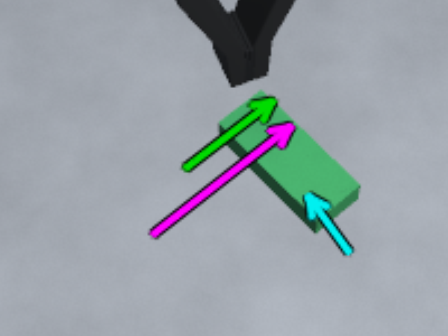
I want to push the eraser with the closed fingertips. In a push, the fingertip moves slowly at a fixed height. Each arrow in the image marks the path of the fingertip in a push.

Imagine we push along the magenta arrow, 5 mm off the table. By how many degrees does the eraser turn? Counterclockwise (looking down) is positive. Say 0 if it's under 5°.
-45
